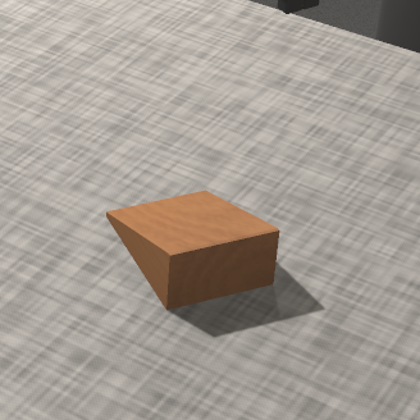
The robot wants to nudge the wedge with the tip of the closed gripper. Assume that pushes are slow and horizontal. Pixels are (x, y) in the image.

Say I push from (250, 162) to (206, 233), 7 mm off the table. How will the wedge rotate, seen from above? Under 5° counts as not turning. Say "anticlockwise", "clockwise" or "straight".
anticlockwise
